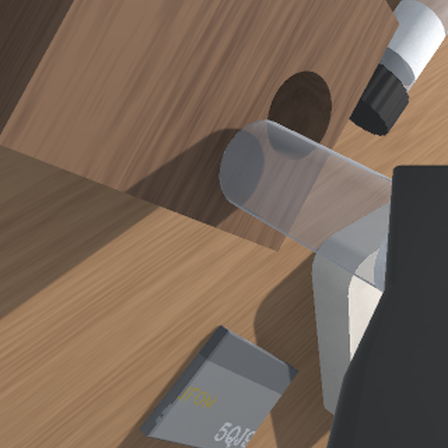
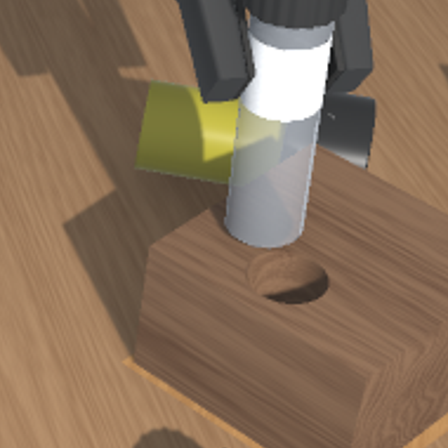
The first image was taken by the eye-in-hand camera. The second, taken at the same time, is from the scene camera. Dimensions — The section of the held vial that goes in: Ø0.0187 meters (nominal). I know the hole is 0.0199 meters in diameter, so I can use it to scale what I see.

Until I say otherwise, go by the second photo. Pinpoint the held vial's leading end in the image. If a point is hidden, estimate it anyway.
[263, 226]
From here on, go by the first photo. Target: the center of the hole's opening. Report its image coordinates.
[301, 117]
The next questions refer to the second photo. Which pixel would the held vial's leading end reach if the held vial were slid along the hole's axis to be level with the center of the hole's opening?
[262, 234]
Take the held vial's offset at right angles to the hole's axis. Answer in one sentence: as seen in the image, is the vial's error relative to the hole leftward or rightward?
Its error is leftward.
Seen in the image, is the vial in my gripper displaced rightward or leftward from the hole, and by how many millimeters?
Leftward, 8 mm
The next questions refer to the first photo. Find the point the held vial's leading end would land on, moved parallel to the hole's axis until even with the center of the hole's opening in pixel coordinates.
[245, 158]
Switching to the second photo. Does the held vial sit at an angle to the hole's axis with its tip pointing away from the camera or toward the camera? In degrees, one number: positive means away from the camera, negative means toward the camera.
0.9
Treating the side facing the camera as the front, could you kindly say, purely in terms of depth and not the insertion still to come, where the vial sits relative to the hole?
Behind it
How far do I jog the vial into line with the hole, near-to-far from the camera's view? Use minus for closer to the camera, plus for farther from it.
-15 mm
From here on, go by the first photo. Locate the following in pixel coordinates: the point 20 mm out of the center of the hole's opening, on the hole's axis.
[371, 147]
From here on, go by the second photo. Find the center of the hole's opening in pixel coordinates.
[286, 277]
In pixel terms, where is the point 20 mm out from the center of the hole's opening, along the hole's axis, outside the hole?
[299, 211]
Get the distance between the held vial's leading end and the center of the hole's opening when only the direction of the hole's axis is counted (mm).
2
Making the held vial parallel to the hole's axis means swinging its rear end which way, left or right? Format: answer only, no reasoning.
Right
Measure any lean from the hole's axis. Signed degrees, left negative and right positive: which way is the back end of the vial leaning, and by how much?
-1.9°
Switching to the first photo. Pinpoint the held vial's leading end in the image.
[253, 163]
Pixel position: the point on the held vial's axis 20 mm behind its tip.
[327, 203]
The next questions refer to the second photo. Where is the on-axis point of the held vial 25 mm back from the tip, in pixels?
[274, 144]
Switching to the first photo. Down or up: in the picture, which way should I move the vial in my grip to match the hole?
up
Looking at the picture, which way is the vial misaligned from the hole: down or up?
Down
